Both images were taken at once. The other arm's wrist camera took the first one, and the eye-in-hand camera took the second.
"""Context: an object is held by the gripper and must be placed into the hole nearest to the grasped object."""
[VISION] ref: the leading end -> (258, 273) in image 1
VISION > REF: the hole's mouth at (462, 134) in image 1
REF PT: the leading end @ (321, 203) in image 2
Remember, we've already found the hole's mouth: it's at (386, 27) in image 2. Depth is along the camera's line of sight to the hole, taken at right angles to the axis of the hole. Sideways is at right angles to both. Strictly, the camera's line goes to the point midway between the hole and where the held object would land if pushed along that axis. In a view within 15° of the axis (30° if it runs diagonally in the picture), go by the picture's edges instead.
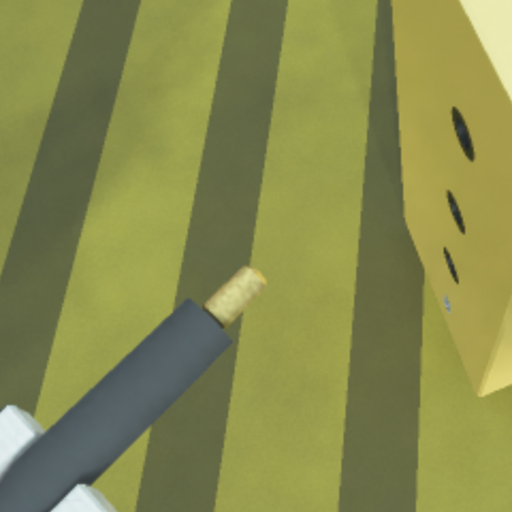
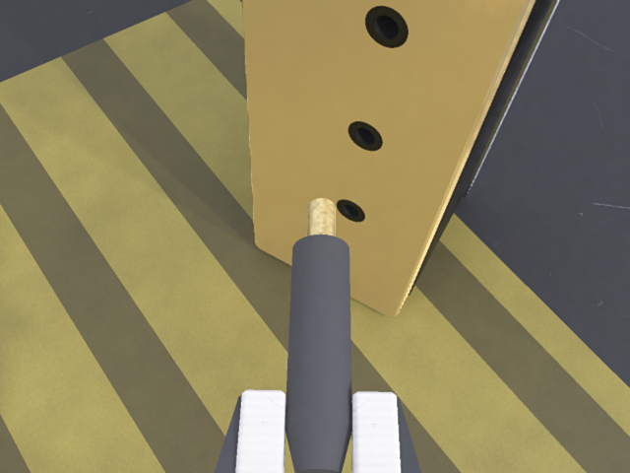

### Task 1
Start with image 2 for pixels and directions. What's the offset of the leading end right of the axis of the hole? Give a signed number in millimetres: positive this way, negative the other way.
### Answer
10.3
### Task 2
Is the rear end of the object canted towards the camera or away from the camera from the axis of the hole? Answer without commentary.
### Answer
towards
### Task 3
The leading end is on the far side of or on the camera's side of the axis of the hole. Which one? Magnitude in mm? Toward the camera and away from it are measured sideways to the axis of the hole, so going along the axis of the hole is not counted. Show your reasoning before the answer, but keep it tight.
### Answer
Image 2: leading end at (321, 203), hole at (386, 27)
Image 1: leading end at (258, 273), hole at (462, 134)
Let g be the gap along the axis, d the offset away from image 2's camera, and s the offset to the right in image 2
s ≈ 10.3 mm
In image 2 it looks 33.4 mm out along the axis: 0.68 g + 0.73 d - 0.04 s = 33.4
In image 1 it looks 41.9 mm out along the axis: 0.98 g + 0.21 d - 0.03 s = 41.9
Solving: g = 41.4 mm, d = 7.7 mm
Answer: 7.7 mm to the far side
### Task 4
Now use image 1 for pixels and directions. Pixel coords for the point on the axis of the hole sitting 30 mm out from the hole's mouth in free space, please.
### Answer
(301, 190)
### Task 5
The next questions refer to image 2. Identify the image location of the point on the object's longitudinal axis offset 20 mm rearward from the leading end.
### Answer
(320, 292)
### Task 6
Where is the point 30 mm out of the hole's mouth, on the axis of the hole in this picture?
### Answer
(319, 116)
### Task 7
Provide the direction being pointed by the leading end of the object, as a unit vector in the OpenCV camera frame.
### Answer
[0.02, -0.83, 0.55]
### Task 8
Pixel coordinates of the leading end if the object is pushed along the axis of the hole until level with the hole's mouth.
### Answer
(409, 75)
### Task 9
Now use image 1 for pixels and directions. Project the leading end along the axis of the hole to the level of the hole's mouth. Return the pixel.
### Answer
(476, 193)
